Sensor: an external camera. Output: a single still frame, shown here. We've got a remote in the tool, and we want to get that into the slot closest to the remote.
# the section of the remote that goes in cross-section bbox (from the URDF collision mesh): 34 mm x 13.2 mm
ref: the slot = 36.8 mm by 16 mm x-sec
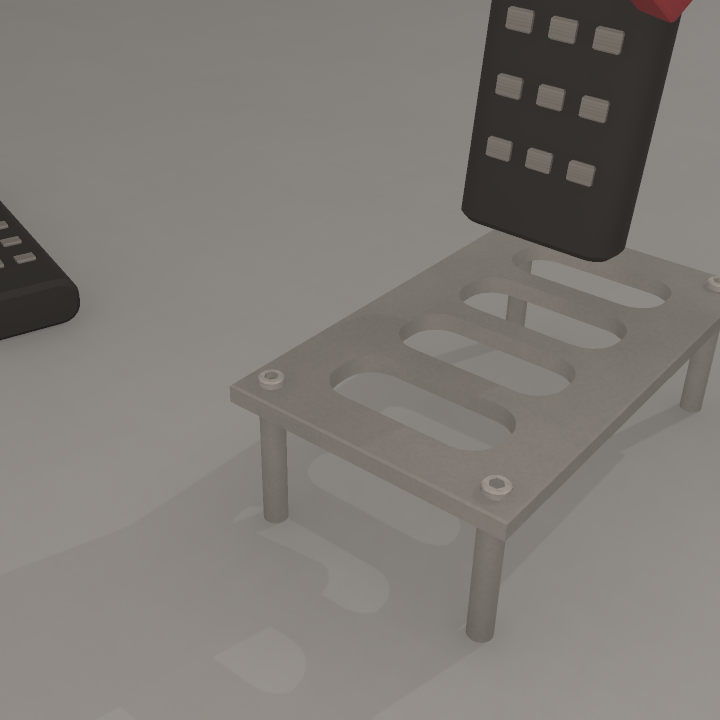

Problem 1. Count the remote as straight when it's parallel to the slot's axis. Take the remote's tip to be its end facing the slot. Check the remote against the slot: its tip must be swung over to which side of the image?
Right

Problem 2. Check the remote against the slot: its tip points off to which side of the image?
Left

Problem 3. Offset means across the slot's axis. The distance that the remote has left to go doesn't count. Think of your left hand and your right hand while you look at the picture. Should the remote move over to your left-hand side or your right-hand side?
It should move over to the right-hand side.

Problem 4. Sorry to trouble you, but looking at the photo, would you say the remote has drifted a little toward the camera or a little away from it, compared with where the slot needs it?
toward

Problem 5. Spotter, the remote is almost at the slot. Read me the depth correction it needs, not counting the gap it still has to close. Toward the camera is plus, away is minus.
-1.0 mm

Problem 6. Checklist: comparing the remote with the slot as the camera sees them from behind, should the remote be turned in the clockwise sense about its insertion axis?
Yes

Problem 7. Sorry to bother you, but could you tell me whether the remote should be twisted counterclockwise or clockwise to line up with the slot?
Clockwise

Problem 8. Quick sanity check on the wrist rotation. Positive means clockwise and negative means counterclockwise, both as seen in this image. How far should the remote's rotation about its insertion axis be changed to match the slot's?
3°
